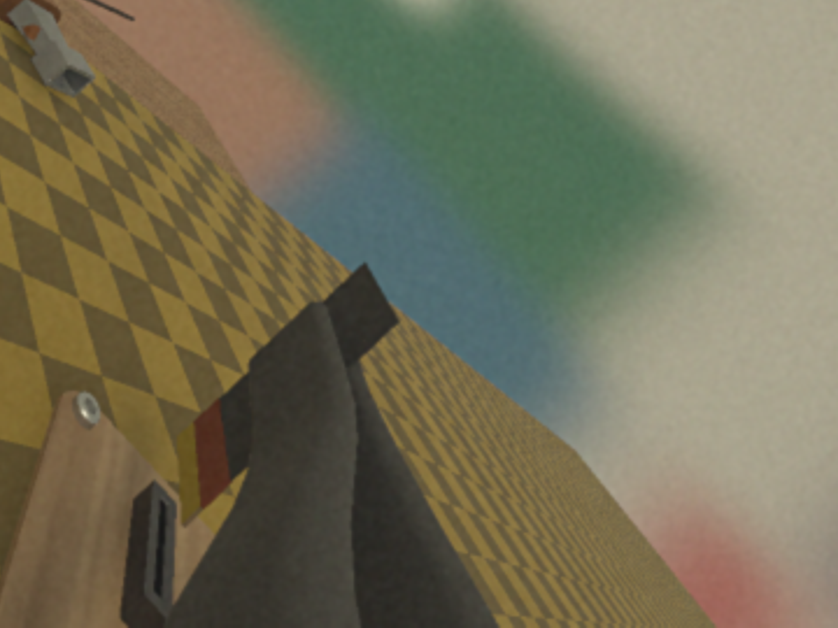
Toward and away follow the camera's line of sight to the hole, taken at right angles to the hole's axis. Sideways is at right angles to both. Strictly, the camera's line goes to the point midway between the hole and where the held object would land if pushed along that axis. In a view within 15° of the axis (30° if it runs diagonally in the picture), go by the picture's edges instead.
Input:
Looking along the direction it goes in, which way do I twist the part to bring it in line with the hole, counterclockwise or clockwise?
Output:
Twist it 6° clockwise.
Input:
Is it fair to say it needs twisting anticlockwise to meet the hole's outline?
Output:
No
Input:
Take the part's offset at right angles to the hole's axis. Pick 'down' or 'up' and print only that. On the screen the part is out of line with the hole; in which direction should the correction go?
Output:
down
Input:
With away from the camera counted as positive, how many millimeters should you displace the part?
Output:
5.7 mm
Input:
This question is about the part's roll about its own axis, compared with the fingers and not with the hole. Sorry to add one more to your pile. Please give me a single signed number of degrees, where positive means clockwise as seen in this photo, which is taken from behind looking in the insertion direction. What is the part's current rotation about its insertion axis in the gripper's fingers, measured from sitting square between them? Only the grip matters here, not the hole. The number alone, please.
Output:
-6
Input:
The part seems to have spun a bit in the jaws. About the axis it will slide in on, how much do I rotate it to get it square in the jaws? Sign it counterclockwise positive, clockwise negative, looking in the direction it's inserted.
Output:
-6°
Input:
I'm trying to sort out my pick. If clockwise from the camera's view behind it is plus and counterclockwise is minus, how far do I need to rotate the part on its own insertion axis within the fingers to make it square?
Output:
6°
